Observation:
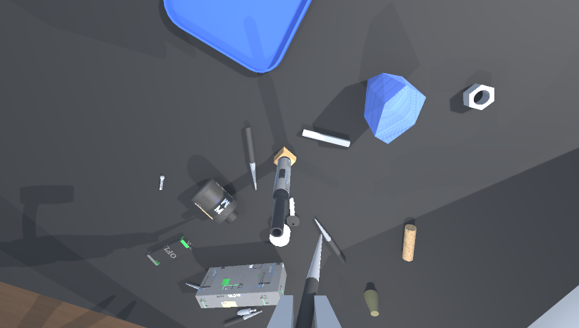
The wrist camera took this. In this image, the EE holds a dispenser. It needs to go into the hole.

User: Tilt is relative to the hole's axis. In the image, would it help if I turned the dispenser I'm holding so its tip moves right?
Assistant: No

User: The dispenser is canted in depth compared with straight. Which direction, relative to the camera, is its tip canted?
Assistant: Away from the camera

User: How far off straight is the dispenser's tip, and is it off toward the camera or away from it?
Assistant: 3°, away from the camera

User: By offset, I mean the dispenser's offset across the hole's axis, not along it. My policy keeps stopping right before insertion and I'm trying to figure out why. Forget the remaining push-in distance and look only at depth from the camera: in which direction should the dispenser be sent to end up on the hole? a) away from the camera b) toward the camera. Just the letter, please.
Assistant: a

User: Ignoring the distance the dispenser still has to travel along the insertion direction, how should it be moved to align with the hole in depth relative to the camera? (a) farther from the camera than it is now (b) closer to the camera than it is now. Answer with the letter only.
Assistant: a

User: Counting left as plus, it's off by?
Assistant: -38 mm
